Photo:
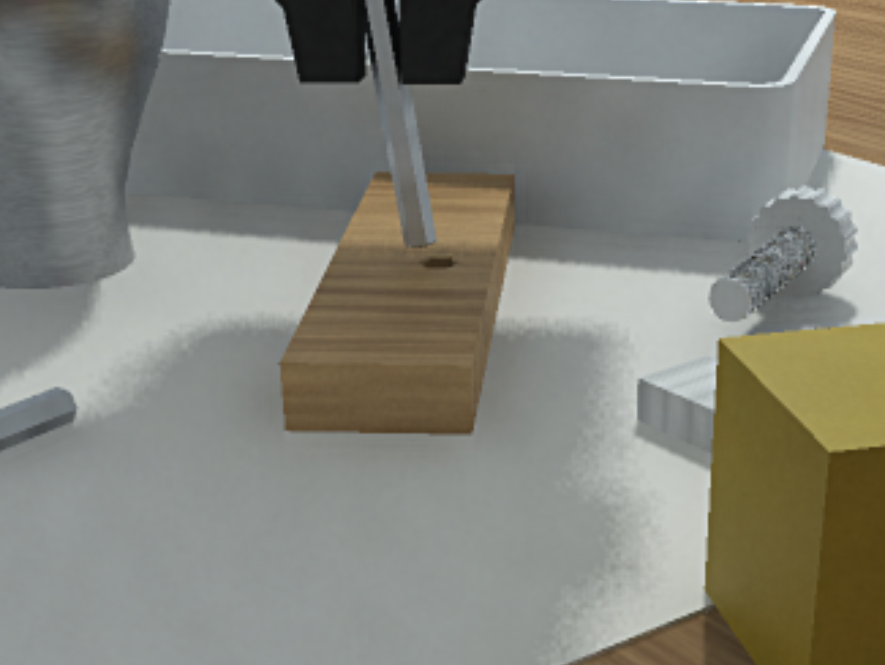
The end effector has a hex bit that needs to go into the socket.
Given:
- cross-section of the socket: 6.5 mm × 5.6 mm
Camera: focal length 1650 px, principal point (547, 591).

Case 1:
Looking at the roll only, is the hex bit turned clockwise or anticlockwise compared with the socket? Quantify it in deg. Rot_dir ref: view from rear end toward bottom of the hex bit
Can't tell exactly from this view: probably between 10 deg clockwise and 28 deg anticlockwise. I'd look again from closer, or from another side.
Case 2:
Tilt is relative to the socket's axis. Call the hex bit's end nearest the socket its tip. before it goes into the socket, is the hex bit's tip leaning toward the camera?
yes
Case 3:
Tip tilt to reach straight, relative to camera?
5° away from the camera.
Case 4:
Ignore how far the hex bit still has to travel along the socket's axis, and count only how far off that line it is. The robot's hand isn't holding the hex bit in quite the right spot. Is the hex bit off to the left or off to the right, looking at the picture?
It's off to the left.
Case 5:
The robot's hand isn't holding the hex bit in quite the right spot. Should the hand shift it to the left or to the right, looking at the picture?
It should shift it to the right.
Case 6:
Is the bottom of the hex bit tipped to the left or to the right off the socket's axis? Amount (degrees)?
right, 8 deg
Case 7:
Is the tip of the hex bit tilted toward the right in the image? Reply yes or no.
yes
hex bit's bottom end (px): (421, 244)
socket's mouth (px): (438, 262)
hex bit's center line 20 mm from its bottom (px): (400, 128)
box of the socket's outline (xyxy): [421, 257, 456, 267]
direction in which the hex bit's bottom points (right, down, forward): [0.14, 0.89, 0.42]
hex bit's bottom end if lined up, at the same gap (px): (438, 245)
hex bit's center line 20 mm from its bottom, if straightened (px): (416, 128)
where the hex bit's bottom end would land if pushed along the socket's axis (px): (421, 260)
